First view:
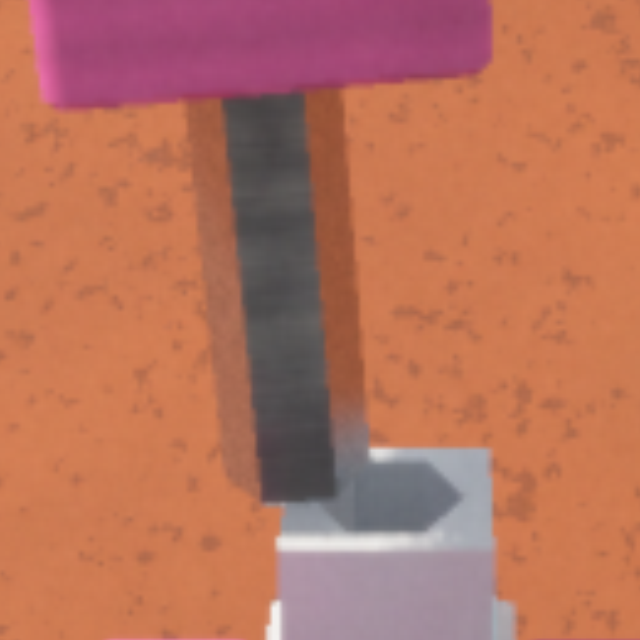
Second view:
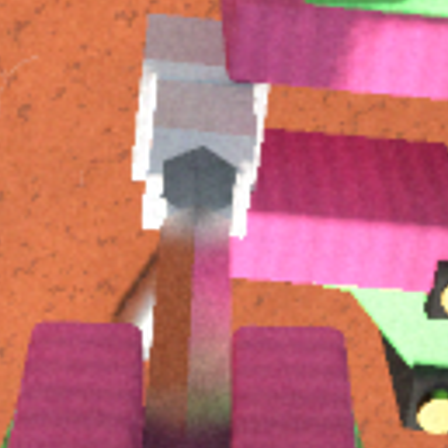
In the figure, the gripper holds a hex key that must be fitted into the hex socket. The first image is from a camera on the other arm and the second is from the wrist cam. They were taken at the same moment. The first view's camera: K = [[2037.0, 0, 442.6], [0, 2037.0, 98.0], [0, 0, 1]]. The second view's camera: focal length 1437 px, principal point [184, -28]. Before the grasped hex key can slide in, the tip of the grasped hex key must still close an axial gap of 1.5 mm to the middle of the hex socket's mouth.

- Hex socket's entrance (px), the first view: [388, 496]
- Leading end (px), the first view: [298, 474]
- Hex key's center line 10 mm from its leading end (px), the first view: [282, 303]
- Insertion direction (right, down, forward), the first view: [0.00, 0.93, 0.37]
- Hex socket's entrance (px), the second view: [198, 182]
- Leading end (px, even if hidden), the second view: [196, 234]
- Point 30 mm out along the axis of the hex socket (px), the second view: [194, 383]
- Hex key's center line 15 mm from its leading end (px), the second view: [191, 336]
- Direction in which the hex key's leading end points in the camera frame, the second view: [0.03, -0.42, 0.91]
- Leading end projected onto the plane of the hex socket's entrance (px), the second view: [196, 225]
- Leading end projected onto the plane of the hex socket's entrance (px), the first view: [298, 499]

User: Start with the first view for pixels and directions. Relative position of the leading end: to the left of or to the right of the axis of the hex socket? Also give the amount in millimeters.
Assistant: 5 mm left

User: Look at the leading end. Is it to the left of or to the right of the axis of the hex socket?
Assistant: Left

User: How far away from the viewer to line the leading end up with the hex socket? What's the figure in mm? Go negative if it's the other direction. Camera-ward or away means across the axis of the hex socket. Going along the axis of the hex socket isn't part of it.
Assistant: 0

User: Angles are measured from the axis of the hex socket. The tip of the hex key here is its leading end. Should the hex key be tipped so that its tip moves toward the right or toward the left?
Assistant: Its tip should move toward the left.

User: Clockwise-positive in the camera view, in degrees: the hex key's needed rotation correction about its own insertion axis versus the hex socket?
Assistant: 6°

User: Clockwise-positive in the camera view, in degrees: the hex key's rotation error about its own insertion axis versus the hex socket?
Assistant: -6°

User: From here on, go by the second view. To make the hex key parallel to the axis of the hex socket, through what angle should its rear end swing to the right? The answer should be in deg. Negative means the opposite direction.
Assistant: +1
